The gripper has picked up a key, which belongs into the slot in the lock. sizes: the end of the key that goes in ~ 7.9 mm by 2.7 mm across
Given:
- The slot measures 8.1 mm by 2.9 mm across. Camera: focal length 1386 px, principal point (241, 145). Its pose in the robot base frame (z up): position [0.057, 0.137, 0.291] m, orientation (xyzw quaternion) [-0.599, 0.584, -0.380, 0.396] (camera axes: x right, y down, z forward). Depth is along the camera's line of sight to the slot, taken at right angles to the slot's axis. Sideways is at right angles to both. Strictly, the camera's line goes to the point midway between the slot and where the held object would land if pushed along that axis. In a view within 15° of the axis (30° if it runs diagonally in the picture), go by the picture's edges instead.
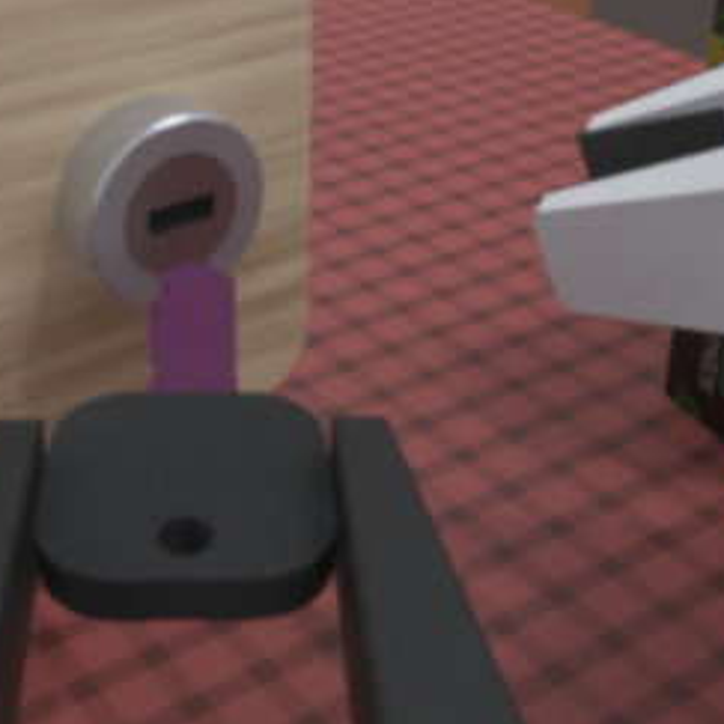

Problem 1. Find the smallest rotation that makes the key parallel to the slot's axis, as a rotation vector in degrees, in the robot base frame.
[-1, 2, 33]
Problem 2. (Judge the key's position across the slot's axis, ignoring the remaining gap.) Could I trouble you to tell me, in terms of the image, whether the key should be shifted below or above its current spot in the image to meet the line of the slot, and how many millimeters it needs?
Above, 4 mm
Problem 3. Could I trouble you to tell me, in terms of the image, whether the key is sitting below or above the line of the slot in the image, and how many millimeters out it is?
Below, 4 mm
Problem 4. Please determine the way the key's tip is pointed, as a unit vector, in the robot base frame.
[1.00, 0.05, 0.04]
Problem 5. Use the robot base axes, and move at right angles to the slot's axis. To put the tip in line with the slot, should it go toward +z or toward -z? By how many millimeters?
0 mm
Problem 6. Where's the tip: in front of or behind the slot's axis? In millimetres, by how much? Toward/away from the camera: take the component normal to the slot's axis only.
In front, 4 mm
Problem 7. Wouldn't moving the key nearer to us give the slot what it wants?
No
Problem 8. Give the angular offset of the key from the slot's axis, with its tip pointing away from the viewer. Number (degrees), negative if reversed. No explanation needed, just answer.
+23
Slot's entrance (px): (181, 214)
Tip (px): (193, 274)
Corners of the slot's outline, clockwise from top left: (147, 211), (213, 192), (214, 217), (148, 237)
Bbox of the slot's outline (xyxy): [147, 192, 214, 237]
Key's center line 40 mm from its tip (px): (185, 571)
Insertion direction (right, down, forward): [-0.56, -0.33, 0.76]
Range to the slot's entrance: 14.4 cm
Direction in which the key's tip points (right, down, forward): [-0.02, -0.43, 0.90]
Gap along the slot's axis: 11 mm
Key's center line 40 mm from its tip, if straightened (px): (484, 490)
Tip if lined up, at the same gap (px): (242, 256)
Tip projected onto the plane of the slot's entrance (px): (134, 231)
